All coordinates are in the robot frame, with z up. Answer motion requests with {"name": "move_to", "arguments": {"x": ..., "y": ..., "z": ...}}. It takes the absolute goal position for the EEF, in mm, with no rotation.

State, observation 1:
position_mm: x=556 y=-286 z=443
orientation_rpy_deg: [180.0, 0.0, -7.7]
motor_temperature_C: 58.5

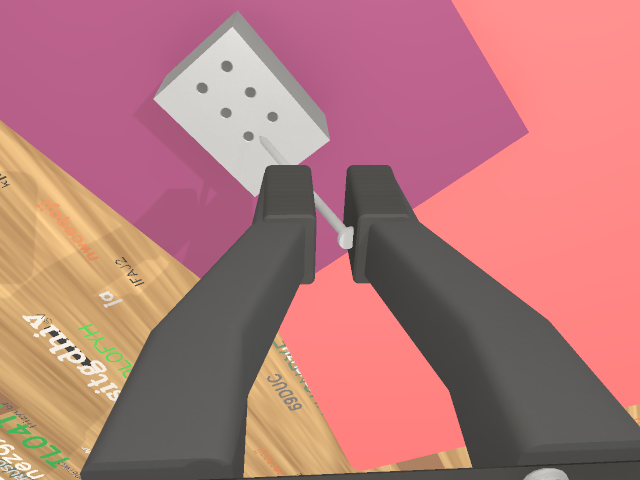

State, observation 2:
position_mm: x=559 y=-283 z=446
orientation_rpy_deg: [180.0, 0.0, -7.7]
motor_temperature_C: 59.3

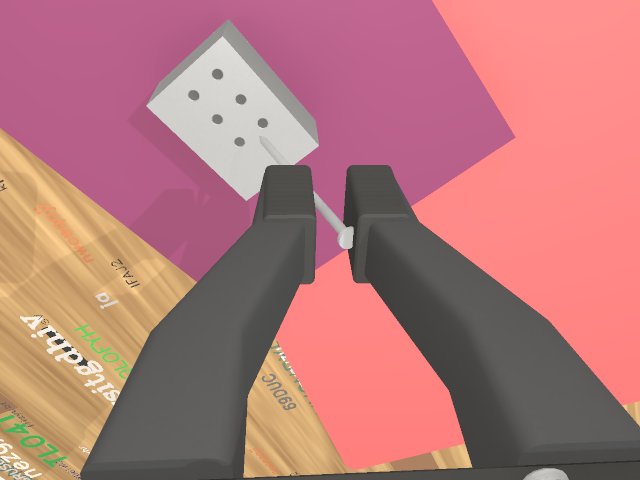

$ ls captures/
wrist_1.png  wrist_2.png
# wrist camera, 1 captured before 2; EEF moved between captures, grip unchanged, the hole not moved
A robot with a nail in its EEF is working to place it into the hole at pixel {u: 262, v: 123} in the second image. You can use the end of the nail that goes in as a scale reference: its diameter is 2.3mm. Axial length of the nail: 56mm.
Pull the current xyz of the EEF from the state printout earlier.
x=559 y=-283 z=446

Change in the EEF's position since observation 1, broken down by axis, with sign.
x=3 y=3 z=3

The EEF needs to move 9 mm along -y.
{"name": "move_to", "arguments": {"x": 559, "y": -292, "z": 446}}
